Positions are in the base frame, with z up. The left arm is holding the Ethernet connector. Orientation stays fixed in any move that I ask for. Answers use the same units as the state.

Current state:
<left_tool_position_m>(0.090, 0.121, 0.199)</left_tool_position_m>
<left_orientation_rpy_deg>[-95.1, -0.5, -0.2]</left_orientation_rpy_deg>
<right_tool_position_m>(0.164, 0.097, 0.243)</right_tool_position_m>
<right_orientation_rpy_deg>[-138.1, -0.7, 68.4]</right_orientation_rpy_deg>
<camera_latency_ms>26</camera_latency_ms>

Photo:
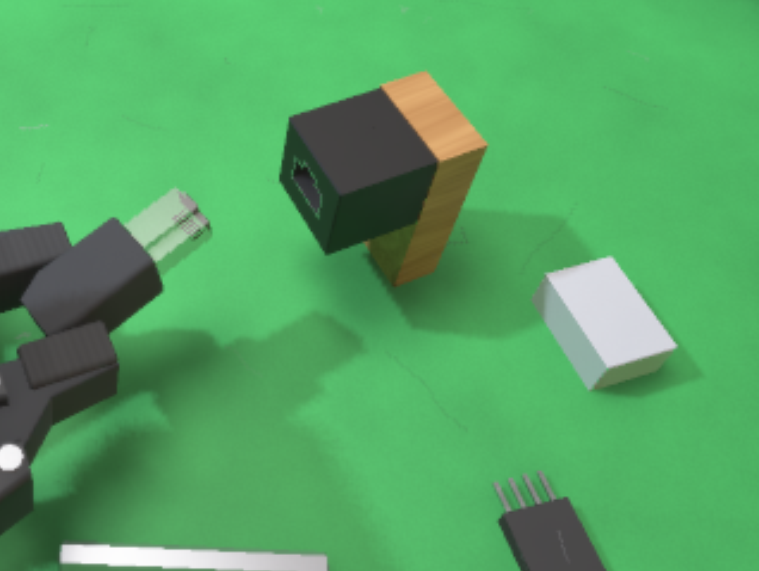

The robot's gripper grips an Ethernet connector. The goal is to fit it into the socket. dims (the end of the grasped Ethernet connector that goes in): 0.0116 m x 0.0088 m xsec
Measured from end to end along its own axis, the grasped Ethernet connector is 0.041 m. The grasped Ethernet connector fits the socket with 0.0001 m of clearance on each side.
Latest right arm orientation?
[-138.1, -0.7, 68.4]
